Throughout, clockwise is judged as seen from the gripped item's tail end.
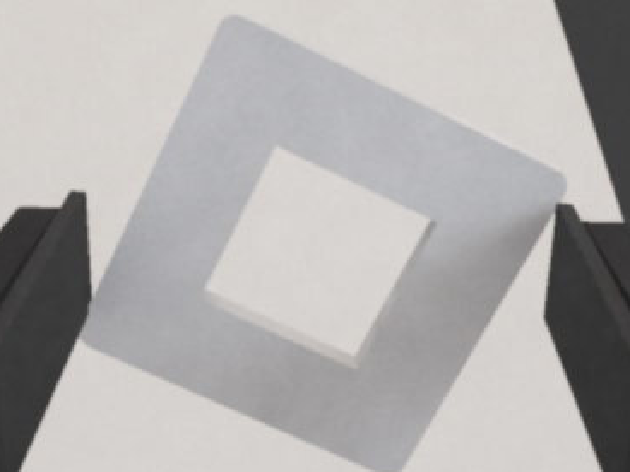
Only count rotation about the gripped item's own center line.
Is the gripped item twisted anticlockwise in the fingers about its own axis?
no
